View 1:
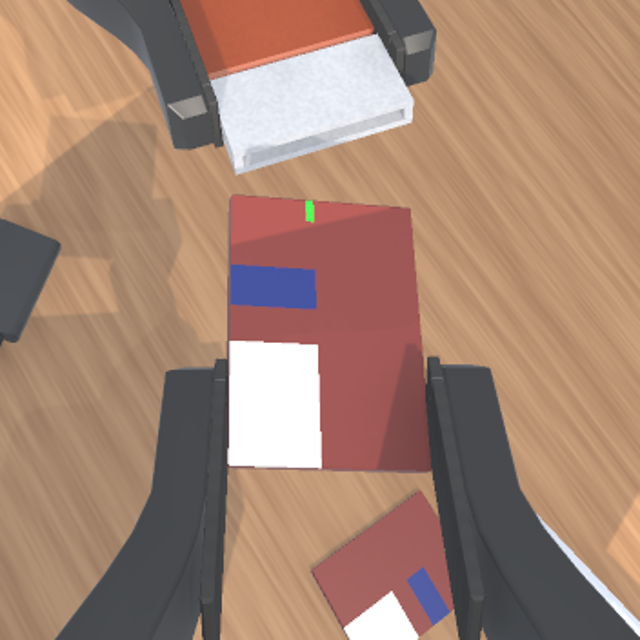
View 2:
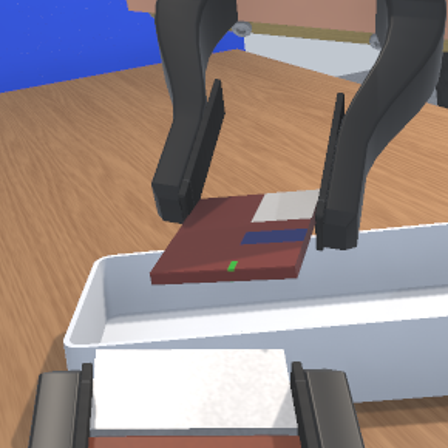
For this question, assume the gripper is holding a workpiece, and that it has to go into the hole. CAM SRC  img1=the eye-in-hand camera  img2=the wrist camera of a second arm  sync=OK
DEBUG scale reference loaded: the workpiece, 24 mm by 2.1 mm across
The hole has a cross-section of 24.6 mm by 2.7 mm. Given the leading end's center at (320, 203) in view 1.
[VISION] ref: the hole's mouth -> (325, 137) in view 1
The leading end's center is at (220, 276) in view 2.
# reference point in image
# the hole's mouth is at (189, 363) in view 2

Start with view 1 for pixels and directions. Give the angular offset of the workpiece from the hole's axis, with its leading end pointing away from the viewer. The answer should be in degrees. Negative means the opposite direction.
-8

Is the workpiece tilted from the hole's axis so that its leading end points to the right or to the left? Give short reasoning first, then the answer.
Leading end at (320, 203)
30 mm back along its center line: (329, 450)
If it were straight, that would be at (412, 420)
The difference has a component of 91.0 px to the left
At about 8.84 px/mm, that's 91.0 / 8.84 = 10.3 mm
Its rear end leans asin(10.3 / 30) = 20° that way, so its leading end points to the right
So: right

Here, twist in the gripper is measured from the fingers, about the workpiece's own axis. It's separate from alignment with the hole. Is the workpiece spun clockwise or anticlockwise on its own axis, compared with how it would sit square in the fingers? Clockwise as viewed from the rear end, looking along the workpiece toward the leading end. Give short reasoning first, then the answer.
Across its leading end, its midline runs from (230, 196) to (407, 210)
Square in the fingers, that would run from (228, 204) to (412, 202)
So it's rolled about 14° clockwise
So: clockwise

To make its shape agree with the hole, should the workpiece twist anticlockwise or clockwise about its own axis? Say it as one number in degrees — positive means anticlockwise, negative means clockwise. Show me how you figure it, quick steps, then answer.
Across its leading end, its midline runs from (230, 196) to (407, 210)
Matched to the hole, that would run from (228, 204) to (412, 202)
So it's rolled about 14° clockwise
So: 14

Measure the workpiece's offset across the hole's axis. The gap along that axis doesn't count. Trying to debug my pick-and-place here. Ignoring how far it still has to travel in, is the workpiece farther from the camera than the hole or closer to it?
Closer

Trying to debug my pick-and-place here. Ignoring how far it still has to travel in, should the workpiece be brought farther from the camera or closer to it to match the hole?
Farther

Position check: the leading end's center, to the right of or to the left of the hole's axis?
left

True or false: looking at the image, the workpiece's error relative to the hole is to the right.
False
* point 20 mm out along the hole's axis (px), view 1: (377, 253)
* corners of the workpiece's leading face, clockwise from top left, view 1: (231, 193), (410, 207), (405, 212), (228, 199)
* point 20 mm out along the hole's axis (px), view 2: (185, 271)
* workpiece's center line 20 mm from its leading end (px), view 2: (247, 224)
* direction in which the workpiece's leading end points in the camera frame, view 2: [-0.31, 0.19, -0.93]
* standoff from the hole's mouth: 13.2 mm
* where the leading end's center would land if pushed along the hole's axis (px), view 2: (227, 338)
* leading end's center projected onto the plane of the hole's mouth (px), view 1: (288, 127)
